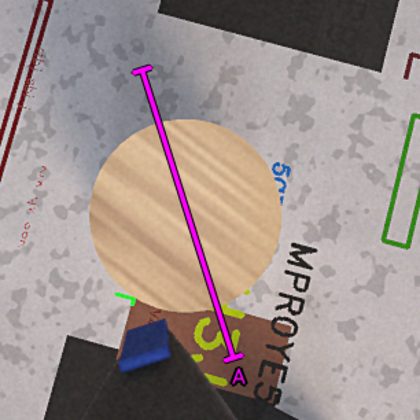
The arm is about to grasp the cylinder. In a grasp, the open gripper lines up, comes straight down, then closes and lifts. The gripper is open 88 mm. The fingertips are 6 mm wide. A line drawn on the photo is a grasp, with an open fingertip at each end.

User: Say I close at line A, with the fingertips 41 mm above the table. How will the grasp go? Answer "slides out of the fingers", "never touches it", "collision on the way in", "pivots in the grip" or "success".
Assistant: success
